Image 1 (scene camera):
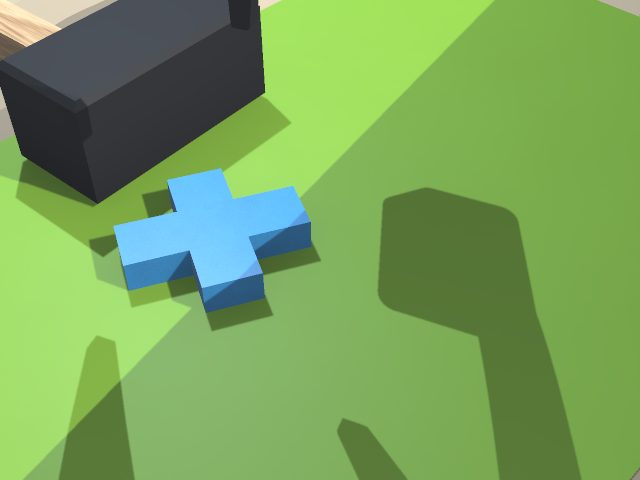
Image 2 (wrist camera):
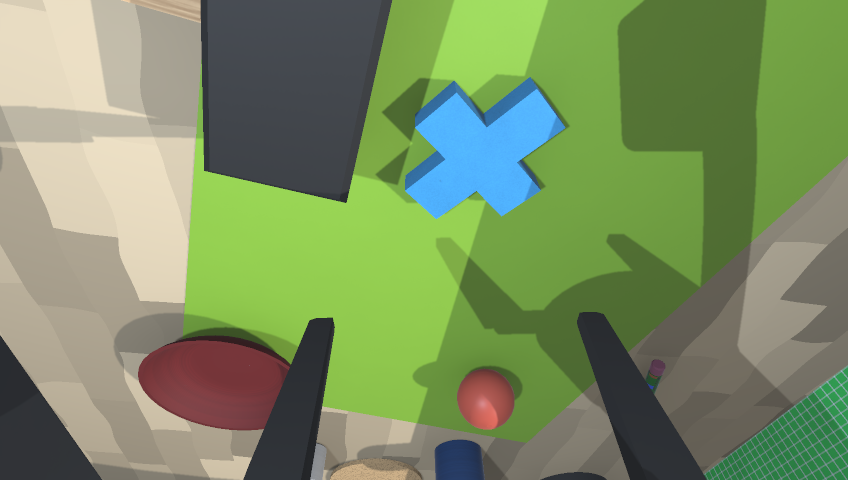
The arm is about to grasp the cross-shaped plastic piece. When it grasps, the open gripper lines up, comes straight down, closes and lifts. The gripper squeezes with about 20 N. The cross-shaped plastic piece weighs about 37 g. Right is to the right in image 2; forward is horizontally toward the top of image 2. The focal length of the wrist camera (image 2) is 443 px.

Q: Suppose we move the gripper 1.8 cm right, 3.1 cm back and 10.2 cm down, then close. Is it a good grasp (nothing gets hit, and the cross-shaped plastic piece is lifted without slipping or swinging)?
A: No

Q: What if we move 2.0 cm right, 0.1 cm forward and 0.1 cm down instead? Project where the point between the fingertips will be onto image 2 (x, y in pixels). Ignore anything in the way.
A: [521, 315]

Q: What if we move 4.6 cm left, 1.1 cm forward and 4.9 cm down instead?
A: [326, 198]

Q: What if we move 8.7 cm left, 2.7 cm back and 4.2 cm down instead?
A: [235, 285]
